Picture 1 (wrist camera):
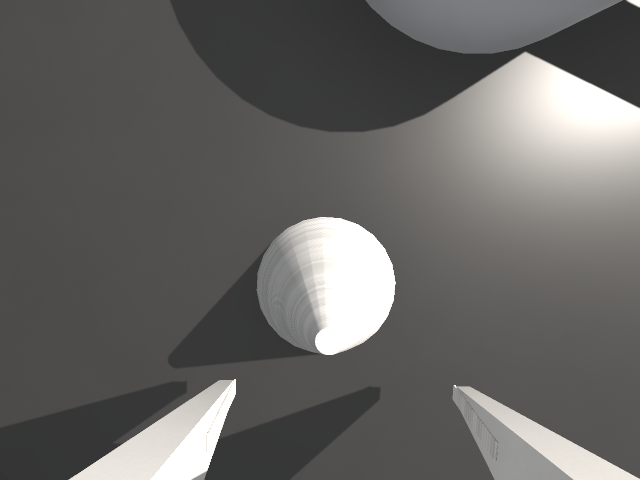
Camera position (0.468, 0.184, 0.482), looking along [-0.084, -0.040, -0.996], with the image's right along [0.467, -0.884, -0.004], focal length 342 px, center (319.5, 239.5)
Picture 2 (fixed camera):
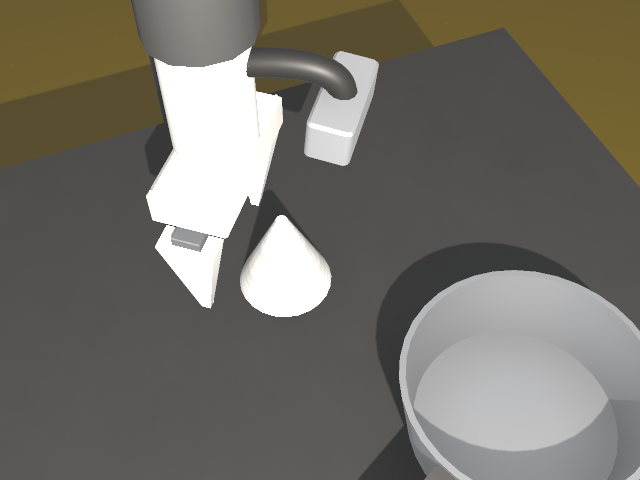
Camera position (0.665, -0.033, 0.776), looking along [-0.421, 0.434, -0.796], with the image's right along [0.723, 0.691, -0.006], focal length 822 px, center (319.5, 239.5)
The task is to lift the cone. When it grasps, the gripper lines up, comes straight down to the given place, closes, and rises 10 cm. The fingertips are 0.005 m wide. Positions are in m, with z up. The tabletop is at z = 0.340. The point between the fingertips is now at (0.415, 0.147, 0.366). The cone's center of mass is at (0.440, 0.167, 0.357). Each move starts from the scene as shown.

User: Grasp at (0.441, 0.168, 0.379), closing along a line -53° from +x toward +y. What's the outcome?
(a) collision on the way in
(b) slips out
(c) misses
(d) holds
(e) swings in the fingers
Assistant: d

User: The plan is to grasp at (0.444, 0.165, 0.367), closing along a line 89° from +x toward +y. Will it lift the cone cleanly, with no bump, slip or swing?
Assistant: Yes.

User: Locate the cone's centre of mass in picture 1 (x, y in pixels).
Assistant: (326, 296)

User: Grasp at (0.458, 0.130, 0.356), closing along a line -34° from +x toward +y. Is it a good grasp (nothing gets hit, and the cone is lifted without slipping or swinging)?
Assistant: No.

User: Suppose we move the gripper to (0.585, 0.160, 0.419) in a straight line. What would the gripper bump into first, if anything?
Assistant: Nothing

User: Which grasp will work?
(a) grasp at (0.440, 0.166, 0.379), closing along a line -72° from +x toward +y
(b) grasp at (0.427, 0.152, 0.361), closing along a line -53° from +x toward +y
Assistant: (a)

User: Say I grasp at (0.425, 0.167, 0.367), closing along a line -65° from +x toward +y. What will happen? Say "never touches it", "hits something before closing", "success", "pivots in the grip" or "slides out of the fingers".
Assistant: slides out of the fingers

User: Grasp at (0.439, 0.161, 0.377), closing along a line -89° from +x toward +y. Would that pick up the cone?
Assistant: Yes.

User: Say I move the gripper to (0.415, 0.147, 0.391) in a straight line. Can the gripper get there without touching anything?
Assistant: Yes

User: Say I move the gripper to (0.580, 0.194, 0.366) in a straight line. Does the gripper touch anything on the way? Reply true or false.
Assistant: true
